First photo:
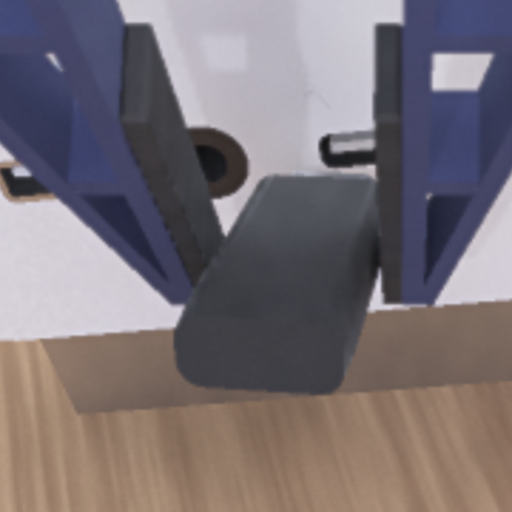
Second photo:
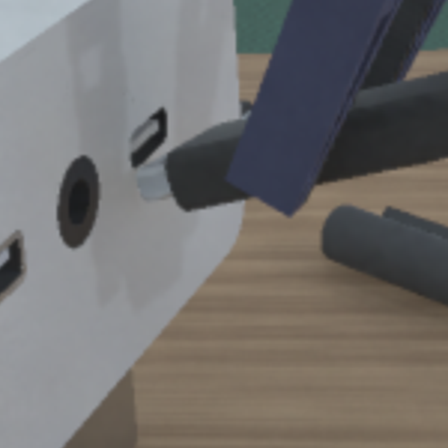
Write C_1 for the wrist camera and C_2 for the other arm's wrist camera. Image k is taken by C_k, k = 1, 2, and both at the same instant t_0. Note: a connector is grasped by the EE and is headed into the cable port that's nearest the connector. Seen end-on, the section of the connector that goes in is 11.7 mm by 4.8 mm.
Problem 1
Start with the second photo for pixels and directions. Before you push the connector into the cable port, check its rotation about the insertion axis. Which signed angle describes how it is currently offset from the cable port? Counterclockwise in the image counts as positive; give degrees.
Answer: -6°

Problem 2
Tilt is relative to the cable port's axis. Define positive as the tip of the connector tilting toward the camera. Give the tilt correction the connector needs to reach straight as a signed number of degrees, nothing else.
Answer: 12

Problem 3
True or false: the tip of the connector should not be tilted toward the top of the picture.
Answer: False

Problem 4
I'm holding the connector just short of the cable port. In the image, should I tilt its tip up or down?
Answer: Up

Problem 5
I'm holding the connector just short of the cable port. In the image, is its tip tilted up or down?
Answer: Down

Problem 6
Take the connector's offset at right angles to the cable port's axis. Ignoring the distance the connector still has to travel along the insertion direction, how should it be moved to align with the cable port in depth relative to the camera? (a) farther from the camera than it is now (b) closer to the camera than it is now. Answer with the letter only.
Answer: a

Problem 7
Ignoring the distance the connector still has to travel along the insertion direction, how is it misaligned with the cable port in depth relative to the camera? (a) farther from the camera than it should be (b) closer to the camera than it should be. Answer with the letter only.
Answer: b

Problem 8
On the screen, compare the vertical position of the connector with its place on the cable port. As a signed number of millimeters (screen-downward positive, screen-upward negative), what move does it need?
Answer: -5.1 mm

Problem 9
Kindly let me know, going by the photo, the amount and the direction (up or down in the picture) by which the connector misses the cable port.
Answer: Down, 5.1 mm

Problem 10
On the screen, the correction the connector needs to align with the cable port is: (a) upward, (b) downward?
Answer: (a) upward
